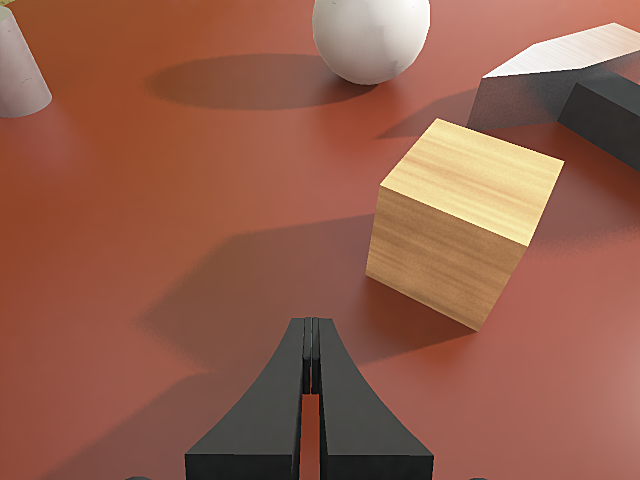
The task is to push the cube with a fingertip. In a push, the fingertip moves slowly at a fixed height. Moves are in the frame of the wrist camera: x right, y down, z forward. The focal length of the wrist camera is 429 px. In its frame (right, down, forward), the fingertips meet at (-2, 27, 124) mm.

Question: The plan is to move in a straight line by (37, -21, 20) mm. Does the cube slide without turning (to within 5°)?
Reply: Yes

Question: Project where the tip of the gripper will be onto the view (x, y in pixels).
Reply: (421, 256)
